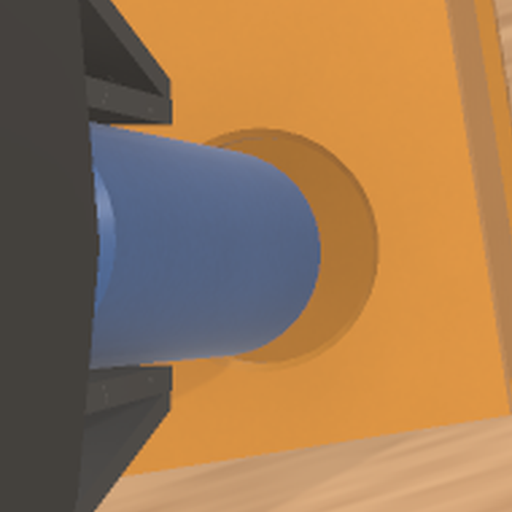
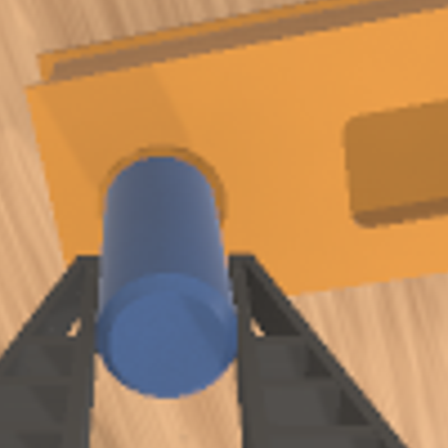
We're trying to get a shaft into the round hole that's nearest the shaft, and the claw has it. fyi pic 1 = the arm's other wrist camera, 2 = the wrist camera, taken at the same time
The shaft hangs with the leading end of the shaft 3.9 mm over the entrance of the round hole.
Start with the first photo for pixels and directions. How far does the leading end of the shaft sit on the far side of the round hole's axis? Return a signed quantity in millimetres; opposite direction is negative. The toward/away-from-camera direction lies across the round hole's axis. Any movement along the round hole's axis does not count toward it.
2.1
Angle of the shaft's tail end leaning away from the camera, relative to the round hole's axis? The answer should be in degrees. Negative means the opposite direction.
0
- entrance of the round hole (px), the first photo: (259, 250)
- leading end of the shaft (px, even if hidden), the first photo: (226, 253)
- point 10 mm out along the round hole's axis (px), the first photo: (225, 248)
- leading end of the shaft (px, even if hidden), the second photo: (159, 204)
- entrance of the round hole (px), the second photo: (161, 207)
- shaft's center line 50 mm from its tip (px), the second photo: (166, 327)
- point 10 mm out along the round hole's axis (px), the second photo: (162, 227)
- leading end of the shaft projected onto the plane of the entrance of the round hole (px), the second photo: (159, 197)
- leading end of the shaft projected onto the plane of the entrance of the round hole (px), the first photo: (239, 254)
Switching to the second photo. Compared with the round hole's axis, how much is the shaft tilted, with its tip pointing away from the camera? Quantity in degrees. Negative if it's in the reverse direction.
0
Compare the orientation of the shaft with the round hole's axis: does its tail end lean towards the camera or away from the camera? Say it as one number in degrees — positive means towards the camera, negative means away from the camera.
0
